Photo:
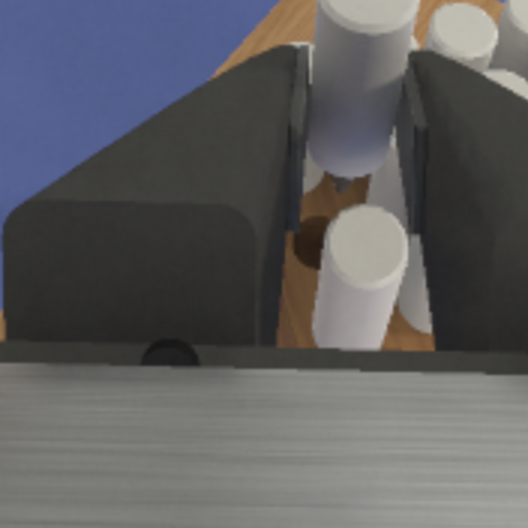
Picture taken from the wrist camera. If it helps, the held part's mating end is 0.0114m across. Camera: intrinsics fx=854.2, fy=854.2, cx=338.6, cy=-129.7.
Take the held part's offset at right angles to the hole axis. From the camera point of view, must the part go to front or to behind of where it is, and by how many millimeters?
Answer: To behind, 6.3 mm
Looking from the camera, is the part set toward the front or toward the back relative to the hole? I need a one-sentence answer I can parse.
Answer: It is set toward the front.
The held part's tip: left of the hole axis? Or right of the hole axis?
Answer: right
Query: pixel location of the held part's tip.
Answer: [340, 188]
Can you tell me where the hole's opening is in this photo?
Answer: [318, 241]
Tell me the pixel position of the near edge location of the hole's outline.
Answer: [314, 269]
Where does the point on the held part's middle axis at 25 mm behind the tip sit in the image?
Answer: [350, 118]
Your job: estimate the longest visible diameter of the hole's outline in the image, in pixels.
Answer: 55
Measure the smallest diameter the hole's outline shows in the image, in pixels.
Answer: 53
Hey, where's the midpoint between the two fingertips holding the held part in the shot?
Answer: [352, 90]
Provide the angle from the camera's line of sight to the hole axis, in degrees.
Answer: 24
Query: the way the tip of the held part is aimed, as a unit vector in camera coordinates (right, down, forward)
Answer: [-0.07, 0.76, 0.65]
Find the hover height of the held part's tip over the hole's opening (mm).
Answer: 40.3
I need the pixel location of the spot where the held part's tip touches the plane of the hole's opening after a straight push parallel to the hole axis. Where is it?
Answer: [327, 270]
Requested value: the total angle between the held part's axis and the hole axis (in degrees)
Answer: 2
